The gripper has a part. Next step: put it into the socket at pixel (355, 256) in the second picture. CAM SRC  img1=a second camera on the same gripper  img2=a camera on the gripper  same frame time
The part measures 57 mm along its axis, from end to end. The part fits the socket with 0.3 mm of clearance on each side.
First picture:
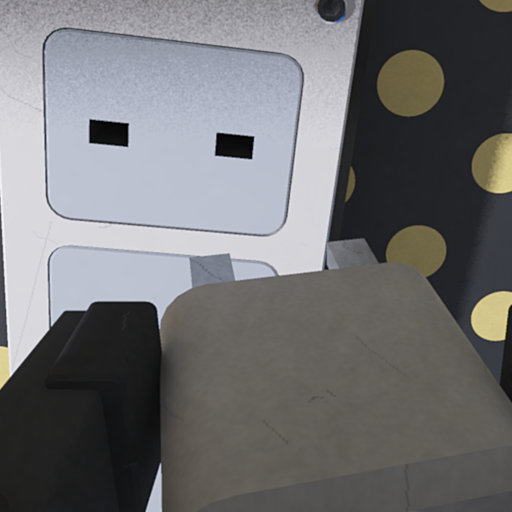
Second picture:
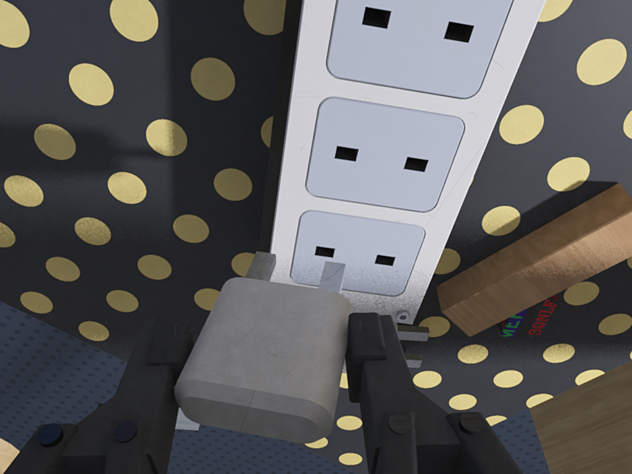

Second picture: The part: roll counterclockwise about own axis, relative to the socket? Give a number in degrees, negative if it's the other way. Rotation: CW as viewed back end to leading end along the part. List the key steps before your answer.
Across its leading end, its midline runs from [257, 255] to [345, 267]
Matched to the socket, that would run from [257, 250] to [344, 272]
So it's rolled about 8° counterclockwise
Answer: 8

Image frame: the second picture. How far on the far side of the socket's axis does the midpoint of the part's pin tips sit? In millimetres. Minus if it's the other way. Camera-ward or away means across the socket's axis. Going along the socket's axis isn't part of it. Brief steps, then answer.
The second picture: leading end at [300, 261], socket at [355, 256]
The first picture: leading end at [278, 256], socket at [172, 139]
Let g be the gap along the axis, d the offset away from the second picture's camera, and s the offset to the right in the second picture
s ≈ -18.1 mm
In the second picture it looks 1.0 mm out along the axis: 0.66 g + 0.75 d + 0.06 s = 1.0
In the first picture it looks 10.9 mm out along the axis: 0.35 g - 0.83 d + 0.43 s = 10.9
Solving: g = 19.4 mm, d = -14.3 mm
Answer: -14.3

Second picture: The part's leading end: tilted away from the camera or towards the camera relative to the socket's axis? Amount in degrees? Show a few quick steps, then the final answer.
If it were straight, the part would be seen about 42° from end-on
It's seen about 42° from end-on
Its back end leans 42 - 42 = 0°
Answer: 0°

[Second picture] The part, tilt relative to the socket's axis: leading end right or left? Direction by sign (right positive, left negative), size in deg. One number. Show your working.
Leading end at [300, 261]
50 mm back along its center line: [256, 396]
If it were straight, that would be at [288, 401]
The difference has a component of 32.4 px left
At about 4.2 px/mm, that's 32.4 / 4.2 = 7.7 mm
Its back end leans asin(7.7 / 50) = 9° that way, so its leading end points right
Answer: 9

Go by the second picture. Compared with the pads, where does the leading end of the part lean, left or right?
right
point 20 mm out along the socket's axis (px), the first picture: [154, 182]
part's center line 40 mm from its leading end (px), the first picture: [336, 430]
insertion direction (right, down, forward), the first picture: [-0.08, -0.39, 0.92]
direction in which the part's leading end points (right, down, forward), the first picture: [-0.23, -0.40, 0.89]
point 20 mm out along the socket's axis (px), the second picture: [356, 296]
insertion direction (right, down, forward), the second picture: [0.03, -0.63, 0.78]
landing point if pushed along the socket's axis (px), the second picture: [304, 223]
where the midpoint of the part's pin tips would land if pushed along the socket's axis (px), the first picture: [278, 207]
